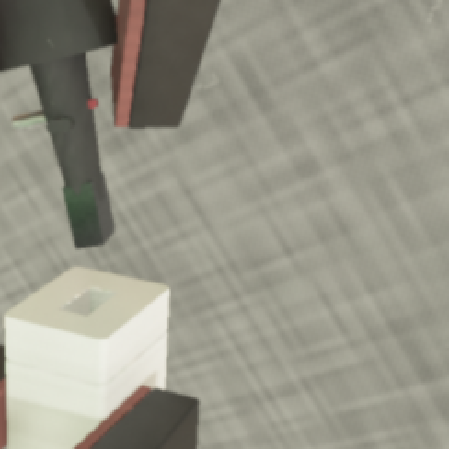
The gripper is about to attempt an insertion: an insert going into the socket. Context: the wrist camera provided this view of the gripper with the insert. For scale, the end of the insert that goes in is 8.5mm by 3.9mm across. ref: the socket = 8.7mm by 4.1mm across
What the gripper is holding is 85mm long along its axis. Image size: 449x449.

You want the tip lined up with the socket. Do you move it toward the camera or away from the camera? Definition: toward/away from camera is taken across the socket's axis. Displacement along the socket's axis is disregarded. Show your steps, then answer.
Tip at (96, 240), socket at (88, 300)
Gap along the axis ≈ 9.6 mm
Pushed straight in, it lands at (94, 306)
Its miss has a component of 5.8 px toward the camera
Scale that way ≈ 2.99 px/mm
Offset = 5.8 / 2.99 = 1.9 mm
=> away
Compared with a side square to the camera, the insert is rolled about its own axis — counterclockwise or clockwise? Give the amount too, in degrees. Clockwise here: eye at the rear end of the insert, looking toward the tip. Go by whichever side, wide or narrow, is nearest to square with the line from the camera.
14 degrees clockwise
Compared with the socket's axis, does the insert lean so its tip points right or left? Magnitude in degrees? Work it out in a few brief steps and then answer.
Tip at (96, 240)
20 mm back along its center line: (64, 90)
If it were straight, that would be at (98, 91)
The difference has a component of 34.2 px left
At about 7.9 px/mm, that's 34.2 / 7.9 = 4.3 mm
Its rear end leans asin(4.3 / 20) = 12° that way, so its tip points right
=> 12 degrees right
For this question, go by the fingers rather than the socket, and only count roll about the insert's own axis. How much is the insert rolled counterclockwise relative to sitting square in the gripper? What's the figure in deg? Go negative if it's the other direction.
-16
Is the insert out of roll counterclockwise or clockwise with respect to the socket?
counterclockwise
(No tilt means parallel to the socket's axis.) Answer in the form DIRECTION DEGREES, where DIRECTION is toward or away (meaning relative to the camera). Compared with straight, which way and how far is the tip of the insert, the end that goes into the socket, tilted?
toward 11
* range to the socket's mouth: 16.5 cm
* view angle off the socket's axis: 66 degrees
